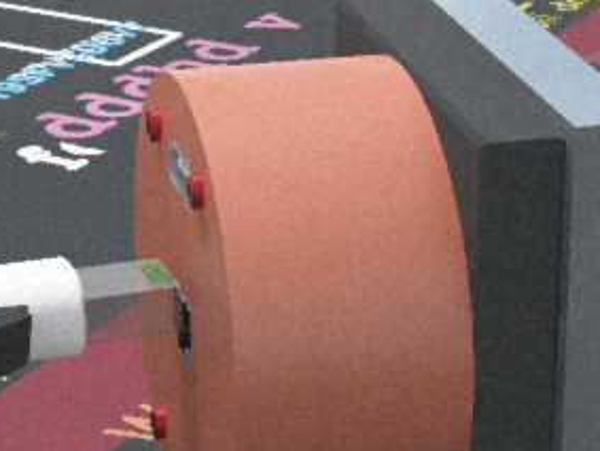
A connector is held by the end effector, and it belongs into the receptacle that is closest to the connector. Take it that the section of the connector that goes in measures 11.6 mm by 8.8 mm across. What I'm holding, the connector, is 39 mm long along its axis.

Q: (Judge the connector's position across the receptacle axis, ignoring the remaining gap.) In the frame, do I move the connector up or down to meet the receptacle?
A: down
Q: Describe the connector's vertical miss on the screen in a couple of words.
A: Too far up
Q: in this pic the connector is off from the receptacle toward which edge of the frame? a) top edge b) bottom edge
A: a
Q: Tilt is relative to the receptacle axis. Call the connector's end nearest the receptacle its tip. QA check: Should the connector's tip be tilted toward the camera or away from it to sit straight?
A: The tip should be tilted 5.3° toward the camera.
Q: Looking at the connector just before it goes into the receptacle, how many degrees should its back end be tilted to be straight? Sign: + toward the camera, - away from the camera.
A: -5.3°
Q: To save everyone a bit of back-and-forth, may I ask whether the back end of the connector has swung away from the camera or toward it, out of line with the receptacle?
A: Toward
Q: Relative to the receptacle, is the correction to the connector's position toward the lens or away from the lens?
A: Away from the lens
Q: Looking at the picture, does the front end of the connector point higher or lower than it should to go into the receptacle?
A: higher
